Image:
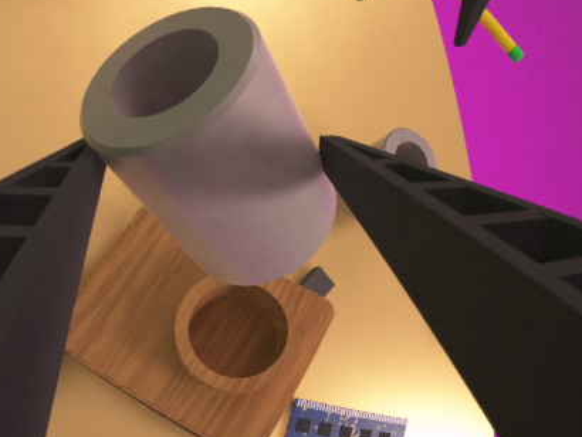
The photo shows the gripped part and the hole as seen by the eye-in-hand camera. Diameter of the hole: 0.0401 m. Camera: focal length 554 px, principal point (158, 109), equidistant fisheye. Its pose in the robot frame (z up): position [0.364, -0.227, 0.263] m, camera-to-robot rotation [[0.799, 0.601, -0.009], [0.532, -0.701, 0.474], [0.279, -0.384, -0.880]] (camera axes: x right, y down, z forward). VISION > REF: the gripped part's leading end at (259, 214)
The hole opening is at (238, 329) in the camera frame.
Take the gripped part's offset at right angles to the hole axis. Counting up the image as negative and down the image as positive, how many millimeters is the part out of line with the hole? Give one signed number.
-10.8 mm
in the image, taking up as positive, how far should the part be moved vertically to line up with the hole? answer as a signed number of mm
-10.8 mm
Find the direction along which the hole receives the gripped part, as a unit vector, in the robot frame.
[0.33, 0.00, -0.94]
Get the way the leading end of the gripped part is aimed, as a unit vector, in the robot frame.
[0.77, 0.07, -0.63]
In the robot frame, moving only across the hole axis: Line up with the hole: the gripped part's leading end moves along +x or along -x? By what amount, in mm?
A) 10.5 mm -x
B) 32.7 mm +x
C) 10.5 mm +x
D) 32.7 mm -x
C
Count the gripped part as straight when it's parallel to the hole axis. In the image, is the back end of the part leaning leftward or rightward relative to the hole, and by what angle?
Leftward, 28.5°
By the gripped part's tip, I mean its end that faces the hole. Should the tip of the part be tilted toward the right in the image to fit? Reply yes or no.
no
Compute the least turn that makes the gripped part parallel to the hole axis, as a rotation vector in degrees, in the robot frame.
[-4, 31, -1]
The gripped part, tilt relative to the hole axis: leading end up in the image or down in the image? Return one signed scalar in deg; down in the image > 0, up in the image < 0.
12.5
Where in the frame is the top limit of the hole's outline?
(236, 281)
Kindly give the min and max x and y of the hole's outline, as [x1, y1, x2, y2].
[188, 282, 287, 377]
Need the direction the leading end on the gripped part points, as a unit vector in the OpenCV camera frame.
[0.48, 0.66, 0.58]
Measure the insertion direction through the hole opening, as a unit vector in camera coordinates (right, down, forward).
[0.00, 0.56, 0.83]
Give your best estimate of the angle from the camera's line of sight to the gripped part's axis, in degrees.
39.4°
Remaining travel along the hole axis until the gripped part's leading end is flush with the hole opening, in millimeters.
Hard to tell from nearly end-on: roughly 82 to 106 mm. A side view would help.
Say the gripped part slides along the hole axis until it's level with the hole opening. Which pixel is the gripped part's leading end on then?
(221, 303)
